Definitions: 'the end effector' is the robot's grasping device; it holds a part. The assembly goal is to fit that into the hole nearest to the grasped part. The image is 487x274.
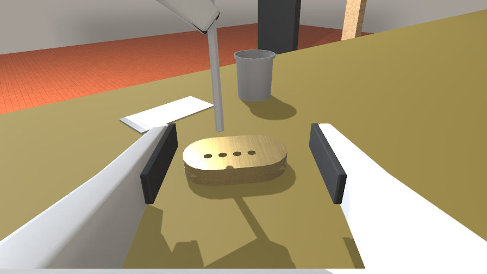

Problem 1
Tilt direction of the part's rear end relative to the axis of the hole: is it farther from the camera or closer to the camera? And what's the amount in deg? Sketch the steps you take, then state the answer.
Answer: If it were straight, the part would be seen about 63° from end-on
It's seen about 77° from end-on
Its rear end leans 77 - 63 = 14° farther from the camera, so its tip points closer to the camera
=> Farther, 14°

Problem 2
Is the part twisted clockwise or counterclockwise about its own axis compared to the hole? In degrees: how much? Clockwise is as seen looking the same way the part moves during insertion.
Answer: Hard to tell from this view: somewhere between 11° counterclockwise and 65° counterclockwise. I'd look again from closer, or from another side.

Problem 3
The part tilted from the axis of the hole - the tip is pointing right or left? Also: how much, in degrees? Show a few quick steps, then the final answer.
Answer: Tip at [220, 130]
30 mm back along its center line: [214, 61]
If it were straight, that would be at [216, 63]
The difference has a component of 1.5 px left
At about 2.47 px/mm, that's 1.5 / 2.47 = 0.6 mm
Its rear end leans asin(0.6 / 30) = 1° that way, so its tip points right
=> Right, 1°
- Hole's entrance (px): [222, 155]
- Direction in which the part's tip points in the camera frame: [0.06, 0.96, 0.26]

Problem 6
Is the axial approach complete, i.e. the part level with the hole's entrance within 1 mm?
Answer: No
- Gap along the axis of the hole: 11.9 mm
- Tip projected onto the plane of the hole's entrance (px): [221, 153]
